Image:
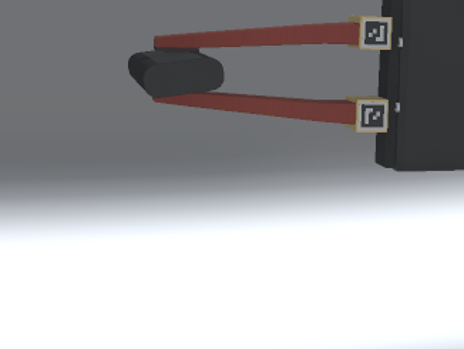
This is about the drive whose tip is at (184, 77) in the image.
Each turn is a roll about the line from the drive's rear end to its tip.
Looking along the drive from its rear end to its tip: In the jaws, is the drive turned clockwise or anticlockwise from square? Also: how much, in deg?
Clockwise, 9 degrees
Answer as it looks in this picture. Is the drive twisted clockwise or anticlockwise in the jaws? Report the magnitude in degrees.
Anticlockwise, 9 degrees
